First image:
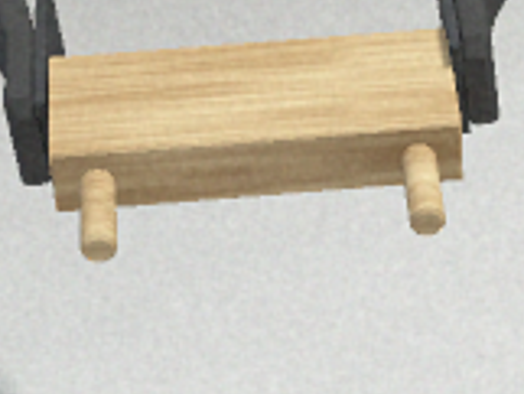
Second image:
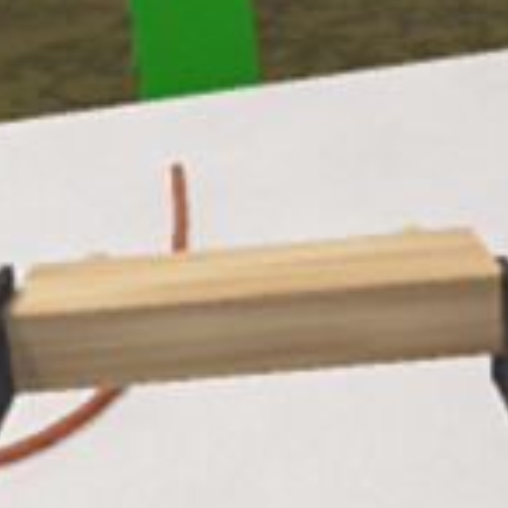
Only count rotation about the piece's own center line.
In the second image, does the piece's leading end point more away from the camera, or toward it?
away
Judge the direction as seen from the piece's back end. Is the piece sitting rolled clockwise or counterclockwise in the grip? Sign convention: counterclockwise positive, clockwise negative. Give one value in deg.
+4
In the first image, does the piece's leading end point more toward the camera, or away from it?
toward
